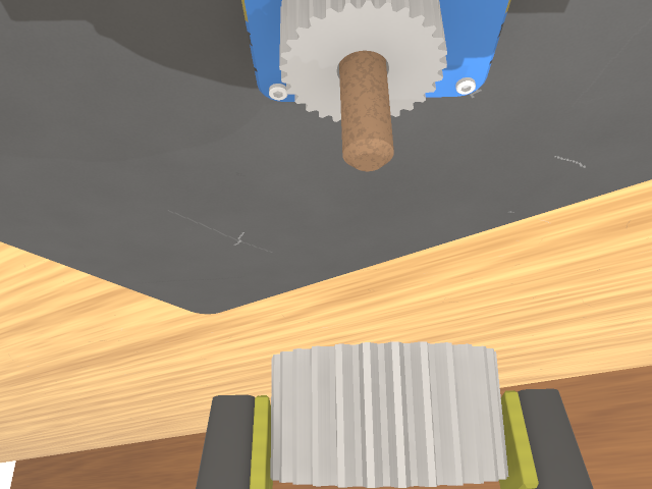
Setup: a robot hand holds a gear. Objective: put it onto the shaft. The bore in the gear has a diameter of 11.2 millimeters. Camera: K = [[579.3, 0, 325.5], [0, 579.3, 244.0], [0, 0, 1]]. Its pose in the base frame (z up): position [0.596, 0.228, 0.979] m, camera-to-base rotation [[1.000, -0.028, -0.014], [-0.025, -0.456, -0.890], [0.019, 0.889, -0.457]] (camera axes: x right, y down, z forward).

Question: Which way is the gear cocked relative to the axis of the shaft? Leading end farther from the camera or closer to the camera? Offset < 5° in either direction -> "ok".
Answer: closer
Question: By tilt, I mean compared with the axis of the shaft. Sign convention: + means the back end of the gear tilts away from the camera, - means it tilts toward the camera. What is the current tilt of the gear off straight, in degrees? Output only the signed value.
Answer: +9.9
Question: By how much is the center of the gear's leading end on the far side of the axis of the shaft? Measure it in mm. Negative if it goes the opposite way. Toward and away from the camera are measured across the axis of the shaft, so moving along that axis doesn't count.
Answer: -1.3
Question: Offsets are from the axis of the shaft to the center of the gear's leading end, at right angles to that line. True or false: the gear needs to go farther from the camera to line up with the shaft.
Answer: True
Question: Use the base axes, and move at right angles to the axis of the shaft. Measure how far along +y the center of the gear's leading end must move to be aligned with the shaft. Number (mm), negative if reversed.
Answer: -1.4
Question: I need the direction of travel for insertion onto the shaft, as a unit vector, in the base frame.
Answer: [0.00, 0.00, -1.00]
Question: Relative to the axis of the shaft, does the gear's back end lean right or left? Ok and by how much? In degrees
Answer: left, 1.3°
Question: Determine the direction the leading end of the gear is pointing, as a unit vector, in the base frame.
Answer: [0.01, 0.17, -0.98]
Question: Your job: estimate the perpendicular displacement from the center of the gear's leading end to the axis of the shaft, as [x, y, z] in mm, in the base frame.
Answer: [-0.1, -1.4, 0.0]
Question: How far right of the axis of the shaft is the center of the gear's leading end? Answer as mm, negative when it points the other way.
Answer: 0.2
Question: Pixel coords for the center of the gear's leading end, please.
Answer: [382, 356]
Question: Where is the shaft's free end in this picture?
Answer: [368, 162]
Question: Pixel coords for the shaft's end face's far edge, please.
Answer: [369, 171]
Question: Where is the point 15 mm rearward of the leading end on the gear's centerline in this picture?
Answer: [386, 455]
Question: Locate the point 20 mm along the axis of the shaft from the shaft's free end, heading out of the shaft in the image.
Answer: [374, 254]
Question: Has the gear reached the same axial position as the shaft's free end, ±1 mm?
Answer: no
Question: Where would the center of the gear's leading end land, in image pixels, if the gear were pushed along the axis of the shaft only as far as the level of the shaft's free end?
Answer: [369, 158]
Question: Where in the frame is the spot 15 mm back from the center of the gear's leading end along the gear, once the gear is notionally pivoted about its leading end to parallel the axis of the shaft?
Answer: [388, 454]
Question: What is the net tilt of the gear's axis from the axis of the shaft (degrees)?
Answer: 10.0°
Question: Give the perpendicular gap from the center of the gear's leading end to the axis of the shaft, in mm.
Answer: 1.4 mm
